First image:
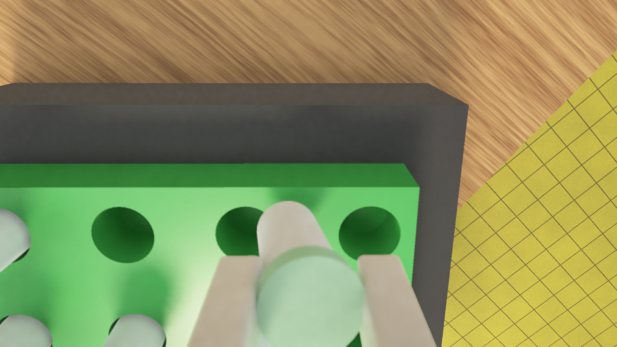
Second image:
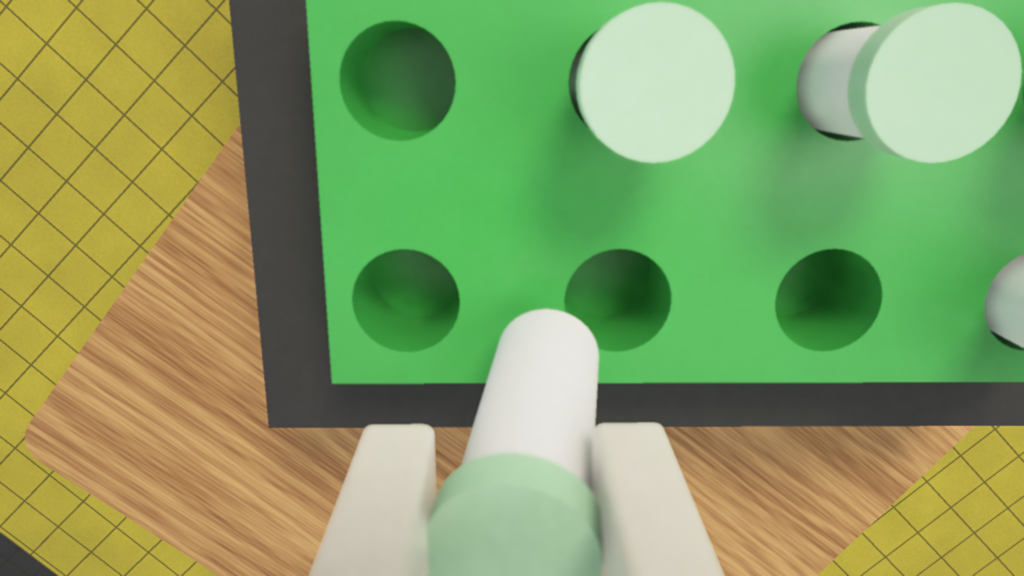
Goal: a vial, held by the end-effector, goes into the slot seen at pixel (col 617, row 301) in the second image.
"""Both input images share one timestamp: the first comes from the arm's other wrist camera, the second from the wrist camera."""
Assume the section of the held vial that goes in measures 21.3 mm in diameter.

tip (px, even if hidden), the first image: (287, 229)
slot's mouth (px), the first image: (246, 235)
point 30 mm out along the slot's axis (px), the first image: (235, 276)
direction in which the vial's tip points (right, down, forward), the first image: [-0.14, -0.18, 0.97]
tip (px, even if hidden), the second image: (548, 352)
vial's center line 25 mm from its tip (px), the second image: (536, 418)
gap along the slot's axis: 11.4 mm
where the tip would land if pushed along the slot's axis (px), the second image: (545, 335)
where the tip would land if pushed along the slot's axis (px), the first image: (288, 216)
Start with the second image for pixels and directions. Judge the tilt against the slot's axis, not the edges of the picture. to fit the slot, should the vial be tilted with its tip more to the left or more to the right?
left
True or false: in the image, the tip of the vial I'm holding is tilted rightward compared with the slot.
True
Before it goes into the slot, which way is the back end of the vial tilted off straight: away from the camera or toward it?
The back end is tilted 5° away from the camera.
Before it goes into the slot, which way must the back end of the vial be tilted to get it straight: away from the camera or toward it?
The back end must be tilted 5° toward the camera.
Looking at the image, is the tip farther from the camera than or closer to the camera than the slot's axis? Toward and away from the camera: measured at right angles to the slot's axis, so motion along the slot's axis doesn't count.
farther
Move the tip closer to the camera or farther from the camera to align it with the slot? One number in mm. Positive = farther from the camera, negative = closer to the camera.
-2.8
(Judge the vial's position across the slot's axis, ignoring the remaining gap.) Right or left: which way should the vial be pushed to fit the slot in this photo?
It should be pushed to the right.
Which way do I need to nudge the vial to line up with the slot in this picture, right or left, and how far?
Right, 17.7 mm
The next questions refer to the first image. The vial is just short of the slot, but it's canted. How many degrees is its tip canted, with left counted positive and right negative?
+6°
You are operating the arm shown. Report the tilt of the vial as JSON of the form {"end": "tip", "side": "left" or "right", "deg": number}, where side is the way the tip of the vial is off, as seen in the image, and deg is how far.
{"end": "tip", "side": "left", "deg": 6}
